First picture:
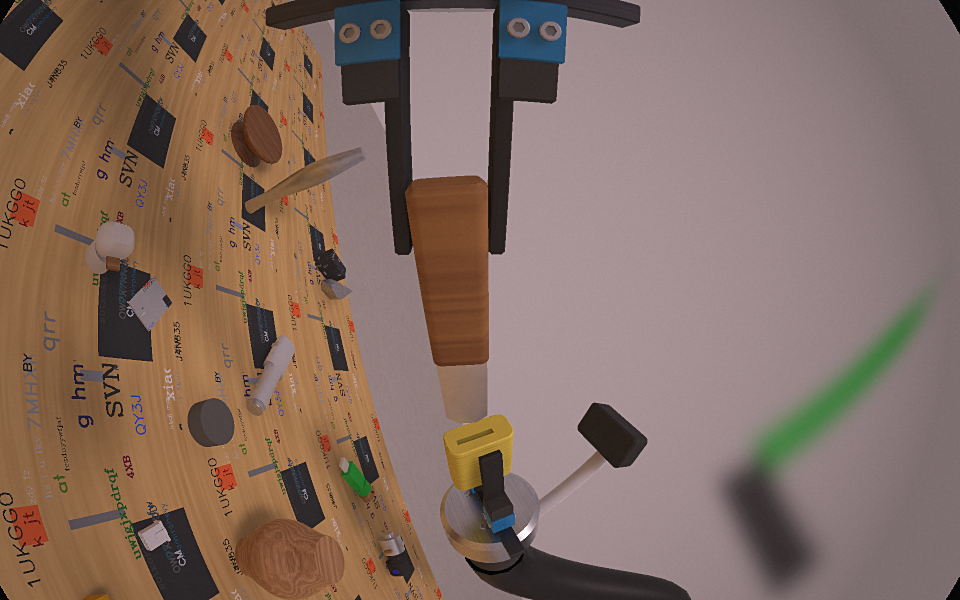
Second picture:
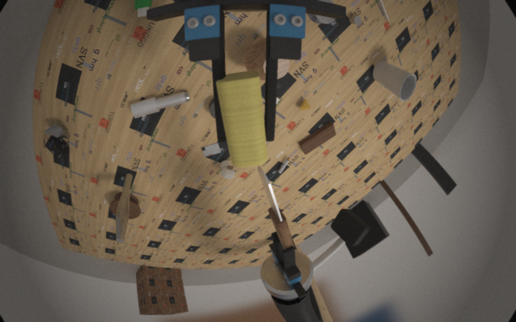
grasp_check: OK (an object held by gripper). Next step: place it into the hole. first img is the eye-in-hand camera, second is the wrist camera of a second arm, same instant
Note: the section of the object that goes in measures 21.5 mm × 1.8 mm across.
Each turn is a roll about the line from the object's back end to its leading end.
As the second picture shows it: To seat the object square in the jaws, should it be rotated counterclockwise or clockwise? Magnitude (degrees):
Counterclockwise, 1°

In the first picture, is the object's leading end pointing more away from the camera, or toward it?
Away

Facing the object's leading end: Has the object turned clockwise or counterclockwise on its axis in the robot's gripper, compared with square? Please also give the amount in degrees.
Clockwise, 1°

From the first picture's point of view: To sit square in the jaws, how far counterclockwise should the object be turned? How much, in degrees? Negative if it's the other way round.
-1
